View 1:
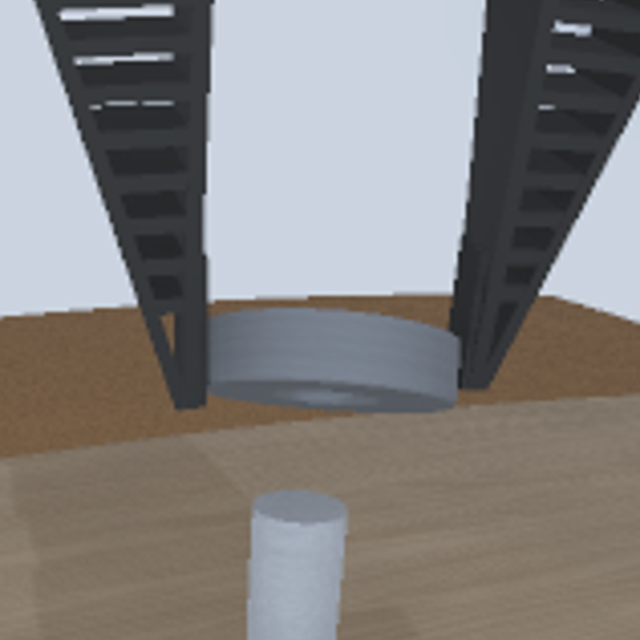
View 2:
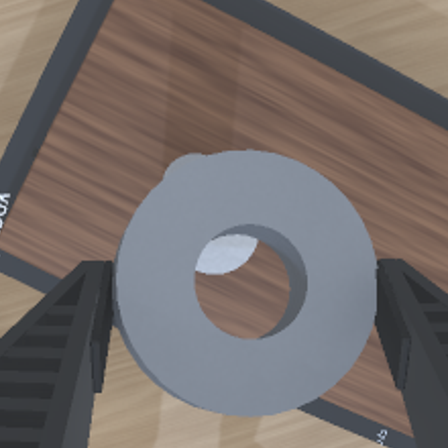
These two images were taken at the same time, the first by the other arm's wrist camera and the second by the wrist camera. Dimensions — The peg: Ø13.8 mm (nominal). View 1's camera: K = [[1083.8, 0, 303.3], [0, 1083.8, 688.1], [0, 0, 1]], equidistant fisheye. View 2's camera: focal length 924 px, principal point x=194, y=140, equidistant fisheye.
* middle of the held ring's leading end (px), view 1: x=327, y=397
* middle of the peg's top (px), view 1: x=300, y=506
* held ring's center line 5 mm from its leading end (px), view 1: x=329, y=362
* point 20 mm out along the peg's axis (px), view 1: x=309, y=373
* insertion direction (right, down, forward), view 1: [-0.07, 0.86, 0.50]
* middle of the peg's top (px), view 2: x=215, y=231
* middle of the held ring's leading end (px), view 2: x=237, y=288
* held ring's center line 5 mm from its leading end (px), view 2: x=245, y=284
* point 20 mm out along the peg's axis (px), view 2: x=228, y=261
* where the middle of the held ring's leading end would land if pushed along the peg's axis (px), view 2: x=224, y=259
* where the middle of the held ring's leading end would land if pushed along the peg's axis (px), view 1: x=318, y=517

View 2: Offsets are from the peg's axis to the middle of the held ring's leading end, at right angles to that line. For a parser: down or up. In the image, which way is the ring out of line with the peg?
down

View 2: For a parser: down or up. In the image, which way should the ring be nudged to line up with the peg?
up

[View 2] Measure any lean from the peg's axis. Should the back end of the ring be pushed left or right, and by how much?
Left, 6°

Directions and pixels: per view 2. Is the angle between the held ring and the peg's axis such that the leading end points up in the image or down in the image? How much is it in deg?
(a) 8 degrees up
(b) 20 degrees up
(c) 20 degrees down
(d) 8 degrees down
c

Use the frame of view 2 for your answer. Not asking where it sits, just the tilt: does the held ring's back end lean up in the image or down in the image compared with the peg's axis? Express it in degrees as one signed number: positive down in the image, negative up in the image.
-20

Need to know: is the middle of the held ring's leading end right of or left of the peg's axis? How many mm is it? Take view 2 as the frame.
right, 1 mm
